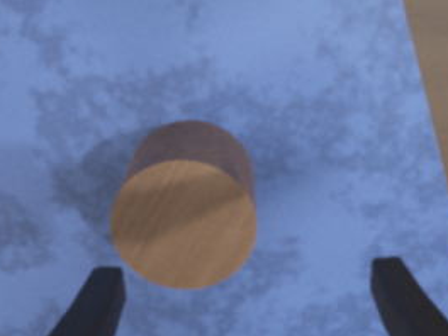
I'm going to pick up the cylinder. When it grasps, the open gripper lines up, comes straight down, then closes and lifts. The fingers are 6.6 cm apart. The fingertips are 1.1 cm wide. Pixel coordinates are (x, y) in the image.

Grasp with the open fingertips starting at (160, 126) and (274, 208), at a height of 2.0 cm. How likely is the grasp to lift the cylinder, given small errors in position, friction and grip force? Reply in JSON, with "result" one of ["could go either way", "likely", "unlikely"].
{"result": "could go either way"}
